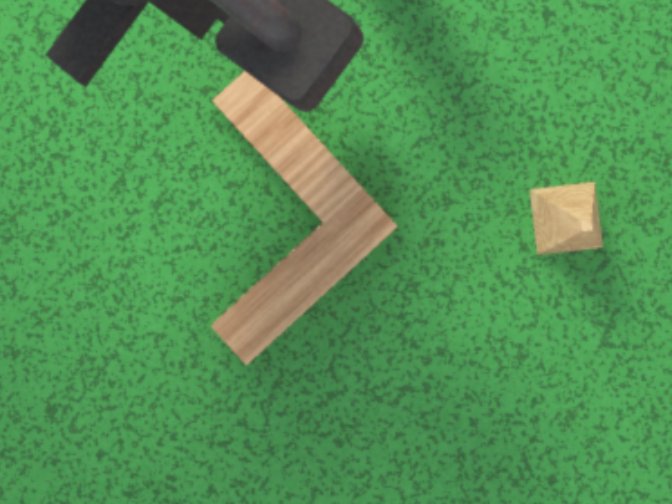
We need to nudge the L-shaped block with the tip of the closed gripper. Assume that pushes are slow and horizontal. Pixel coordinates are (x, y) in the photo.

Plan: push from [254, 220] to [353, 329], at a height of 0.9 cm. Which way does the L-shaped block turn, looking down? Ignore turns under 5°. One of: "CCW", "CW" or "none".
CCW
